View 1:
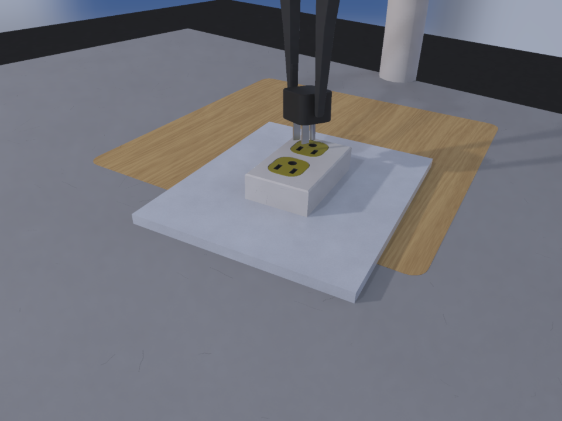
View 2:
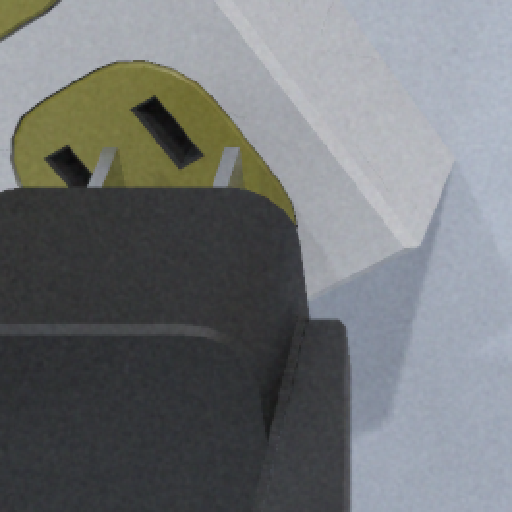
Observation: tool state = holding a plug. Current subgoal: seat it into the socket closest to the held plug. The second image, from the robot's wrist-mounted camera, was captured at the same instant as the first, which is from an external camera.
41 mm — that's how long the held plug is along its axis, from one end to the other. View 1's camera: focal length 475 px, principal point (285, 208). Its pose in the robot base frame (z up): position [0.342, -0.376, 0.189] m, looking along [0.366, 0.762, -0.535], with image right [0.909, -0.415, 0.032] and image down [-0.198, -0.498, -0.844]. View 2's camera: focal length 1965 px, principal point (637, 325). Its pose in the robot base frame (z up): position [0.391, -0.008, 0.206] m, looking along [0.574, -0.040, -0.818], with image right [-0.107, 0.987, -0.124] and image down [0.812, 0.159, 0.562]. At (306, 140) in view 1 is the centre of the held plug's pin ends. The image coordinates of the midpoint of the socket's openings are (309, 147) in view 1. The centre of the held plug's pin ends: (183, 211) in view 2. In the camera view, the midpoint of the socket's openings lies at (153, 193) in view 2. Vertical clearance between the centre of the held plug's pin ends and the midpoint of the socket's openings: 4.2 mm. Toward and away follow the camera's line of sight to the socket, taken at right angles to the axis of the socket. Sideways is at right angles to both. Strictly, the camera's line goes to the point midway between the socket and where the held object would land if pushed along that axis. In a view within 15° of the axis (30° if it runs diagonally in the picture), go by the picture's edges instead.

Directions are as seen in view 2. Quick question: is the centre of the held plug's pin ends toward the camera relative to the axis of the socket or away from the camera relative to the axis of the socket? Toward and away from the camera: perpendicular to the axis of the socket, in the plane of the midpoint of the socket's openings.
toward
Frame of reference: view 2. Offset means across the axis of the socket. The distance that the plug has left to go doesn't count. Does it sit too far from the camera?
No.
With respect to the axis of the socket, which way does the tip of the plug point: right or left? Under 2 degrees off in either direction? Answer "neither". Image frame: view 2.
left
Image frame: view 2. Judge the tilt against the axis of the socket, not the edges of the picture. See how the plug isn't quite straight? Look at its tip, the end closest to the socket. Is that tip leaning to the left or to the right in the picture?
Left
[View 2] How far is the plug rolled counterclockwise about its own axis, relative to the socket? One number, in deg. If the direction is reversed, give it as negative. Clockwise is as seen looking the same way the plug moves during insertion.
-32
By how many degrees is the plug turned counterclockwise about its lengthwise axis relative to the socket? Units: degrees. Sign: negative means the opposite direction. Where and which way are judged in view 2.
-32
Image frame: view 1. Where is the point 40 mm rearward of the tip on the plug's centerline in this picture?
(307, 90)
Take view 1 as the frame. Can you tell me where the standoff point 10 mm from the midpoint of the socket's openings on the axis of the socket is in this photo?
(310, 136)
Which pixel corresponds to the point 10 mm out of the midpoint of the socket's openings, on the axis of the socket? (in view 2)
(122, 241)
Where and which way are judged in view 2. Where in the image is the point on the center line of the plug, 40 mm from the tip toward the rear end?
(101, 456)
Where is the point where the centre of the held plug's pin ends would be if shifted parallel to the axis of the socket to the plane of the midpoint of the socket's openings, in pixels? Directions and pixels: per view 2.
(195, 191)
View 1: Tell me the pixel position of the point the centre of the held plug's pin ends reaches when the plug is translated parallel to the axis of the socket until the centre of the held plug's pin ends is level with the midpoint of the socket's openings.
(305, 145)
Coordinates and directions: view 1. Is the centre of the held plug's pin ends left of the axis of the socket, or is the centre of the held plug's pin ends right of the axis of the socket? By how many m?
left, 0.0032 m
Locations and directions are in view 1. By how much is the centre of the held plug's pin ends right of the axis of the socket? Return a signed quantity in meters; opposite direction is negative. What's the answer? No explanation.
-0.0032
